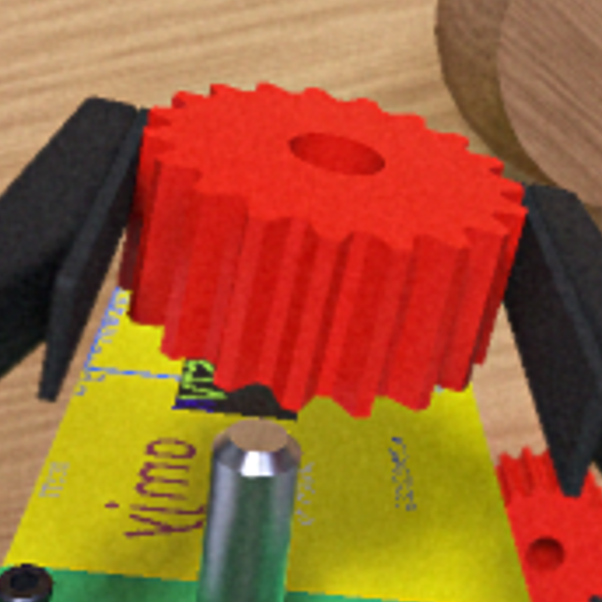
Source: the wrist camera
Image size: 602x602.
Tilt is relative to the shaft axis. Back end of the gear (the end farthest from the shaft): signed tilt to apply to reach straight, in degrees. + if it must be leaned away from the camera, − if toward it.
4°
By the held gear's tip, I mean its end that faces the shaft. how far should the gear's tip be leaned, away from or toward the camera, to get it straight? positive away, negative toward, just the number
-4°
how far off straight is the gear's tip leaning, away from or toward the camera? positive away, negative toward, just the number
+4°
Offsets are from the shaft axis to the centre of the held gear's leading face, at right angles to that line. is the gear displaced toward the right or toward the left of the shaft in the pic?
toward the right
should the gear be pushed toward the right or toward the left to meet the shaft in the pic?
toward the left
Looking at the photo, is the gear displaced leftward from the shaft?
No
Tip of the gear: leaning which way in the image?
Left
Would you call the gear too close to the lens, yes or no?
No
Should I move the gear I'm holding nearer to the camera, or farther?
I should move it nearer.
